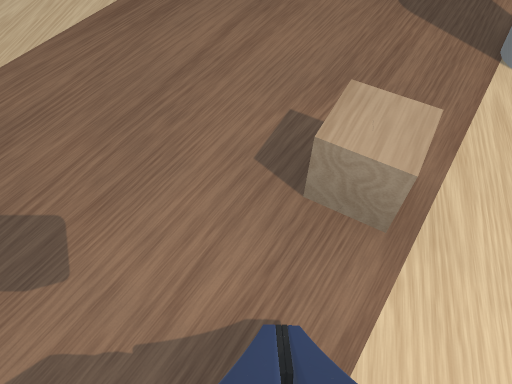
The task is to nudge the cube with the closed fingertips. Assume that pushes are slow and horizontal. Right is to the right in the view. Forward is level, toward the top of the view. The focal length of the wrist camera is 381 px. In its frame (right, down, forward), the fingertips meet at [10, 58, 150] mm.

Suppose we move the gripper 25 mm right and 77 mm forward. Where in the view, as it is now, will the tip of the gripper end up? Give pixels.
[324, 182]

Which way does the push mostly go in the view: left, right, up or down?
up

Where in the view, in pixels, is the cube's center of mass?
[368, 156]

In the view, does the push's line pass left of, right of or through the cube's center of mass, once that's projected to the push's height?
Left of it

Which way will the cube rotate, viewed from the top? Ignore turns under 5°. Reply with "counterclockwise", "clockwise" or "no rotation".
clockwise

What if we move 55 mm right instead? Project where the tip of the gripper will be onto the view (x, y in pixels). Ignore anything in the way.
[419, 338]

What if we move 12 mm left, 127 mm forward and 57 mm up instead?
[253, 24]

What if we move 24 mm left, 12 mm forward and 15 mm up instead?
[217, 294]
